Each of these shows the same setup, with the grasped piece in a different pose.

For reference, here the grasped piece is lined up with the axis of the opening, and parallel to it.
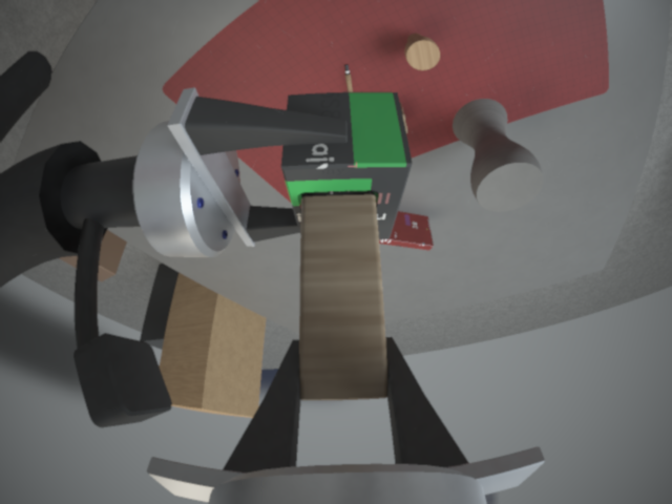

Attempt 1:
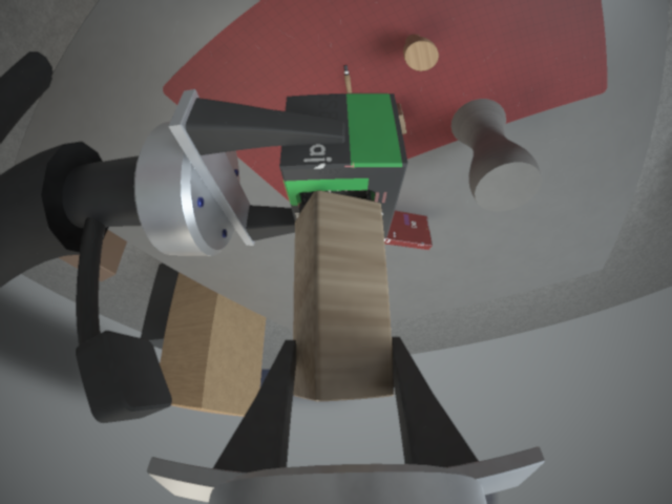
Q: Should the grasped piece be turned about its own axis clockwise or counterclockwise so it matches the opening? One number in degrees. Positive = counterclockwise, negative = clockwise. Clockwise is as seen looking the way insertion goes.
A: +24
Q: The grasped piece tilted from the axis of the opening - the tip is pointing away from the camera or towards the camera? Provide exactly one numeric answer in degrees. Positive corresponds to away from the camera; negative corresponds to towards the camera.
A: 0
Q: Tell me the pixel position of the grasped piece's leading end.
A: (336, 212)

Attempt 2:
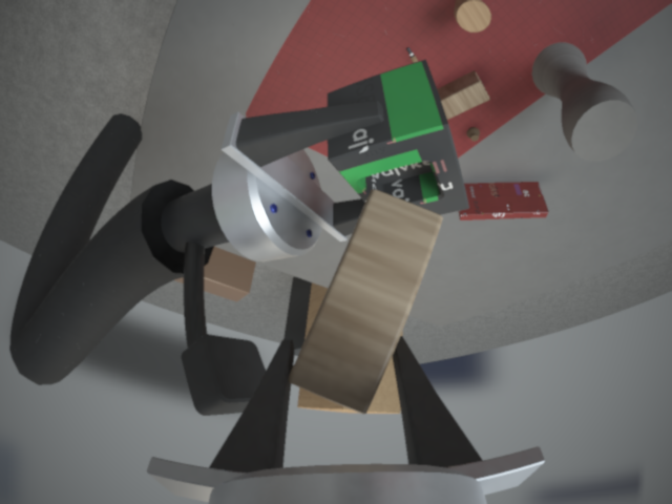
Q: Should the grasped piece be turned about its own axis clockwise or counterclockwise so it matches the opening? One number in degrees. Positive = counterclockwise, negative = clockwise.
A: +26
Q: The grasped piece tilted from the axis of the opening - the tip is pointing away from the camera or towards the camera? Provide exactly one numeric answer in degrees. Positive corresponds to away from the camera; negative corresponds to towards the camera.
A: -1
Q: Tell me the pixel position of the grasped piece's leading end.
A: (402, 215)

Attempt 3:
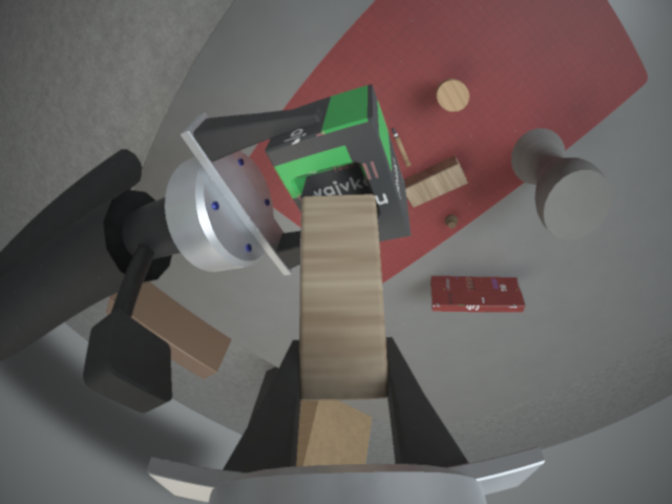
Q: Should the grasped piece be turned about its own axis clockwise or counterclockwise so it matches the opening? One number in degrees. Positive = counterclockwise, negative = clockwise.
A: +20
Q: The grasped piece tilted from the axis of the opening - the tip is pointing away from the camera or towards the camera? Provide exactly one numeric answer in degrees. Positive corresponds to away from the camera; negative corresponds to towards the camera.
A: -19
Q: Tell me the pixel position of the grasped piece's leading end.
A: (338, 212)

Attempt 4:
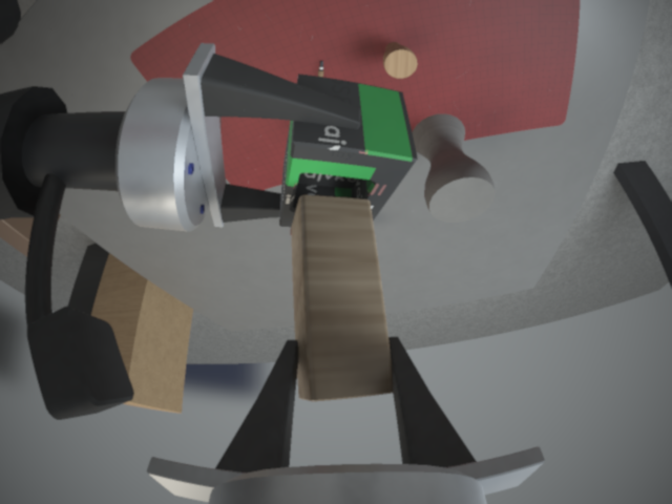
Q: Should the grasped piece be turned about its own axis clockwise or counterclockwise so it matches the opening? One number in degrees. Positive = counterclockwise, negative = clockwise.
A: +2
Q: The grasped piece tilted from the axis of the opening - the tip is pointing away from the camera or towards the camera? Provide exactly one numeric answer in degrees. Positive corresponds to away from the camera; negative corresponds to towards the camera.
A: +2
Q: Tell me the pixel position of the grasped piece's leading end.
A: (328, 214)
